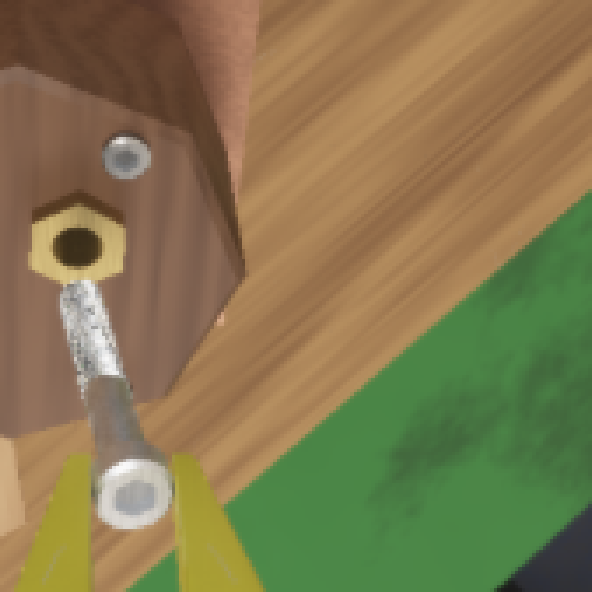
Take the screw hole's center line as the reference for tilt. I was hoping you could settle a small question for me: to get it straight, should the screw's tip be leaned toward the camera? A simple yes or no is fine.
Yes

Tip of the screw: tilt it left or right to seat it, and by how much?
Right by 9°

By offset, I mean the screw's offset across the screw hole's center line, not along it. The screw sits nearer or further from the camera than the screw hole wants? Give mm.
Further, 4 mm.

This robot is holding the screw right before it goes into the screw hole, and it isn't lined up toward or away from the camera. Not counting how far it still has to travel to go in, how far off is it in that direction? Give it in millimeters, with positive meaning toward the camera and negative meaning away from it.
-4 mm

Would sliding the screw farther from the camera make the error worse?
Yes
